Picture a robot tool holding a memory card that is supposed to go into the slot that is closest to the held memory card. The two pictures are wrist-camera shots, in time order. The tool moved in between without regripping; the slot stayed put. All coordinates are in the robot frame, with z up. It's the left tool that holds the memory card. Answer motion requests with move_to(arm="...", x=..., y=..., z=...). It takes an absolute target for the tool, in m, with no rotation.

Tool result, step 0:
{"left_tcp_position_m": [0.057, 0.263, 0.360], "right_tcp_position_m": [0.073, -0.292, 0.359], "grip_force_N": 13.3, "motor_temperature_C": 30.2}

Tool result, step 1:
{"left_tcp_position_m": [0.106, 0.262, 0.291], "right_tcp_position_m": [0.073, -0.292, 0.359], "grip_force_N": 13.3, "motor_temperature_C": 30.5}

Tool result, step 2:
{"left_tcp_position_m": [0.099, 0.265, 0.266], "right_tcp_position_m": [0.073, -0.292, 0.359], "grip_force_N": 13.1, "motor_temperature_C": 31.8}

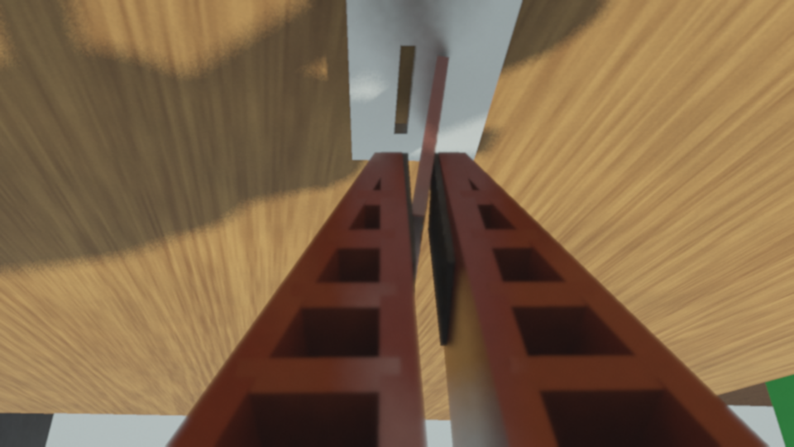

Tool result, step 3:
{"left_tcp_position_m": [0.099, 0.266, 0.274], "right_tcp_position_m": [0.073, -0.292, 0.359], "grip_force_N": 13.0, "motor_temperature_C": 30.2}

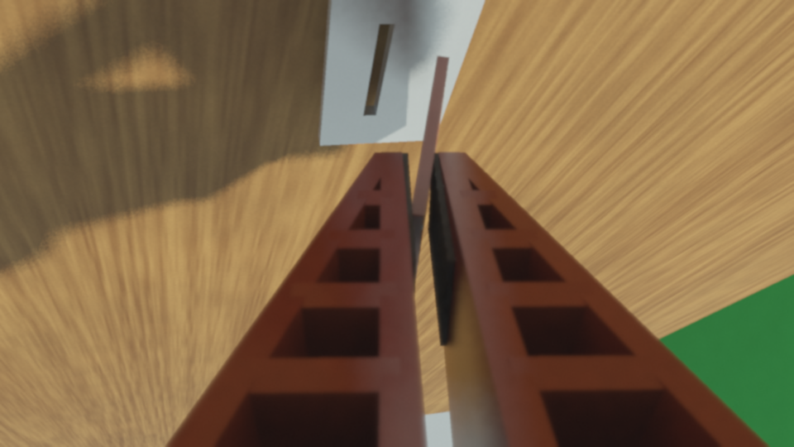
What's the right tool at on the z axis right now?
0.359 m
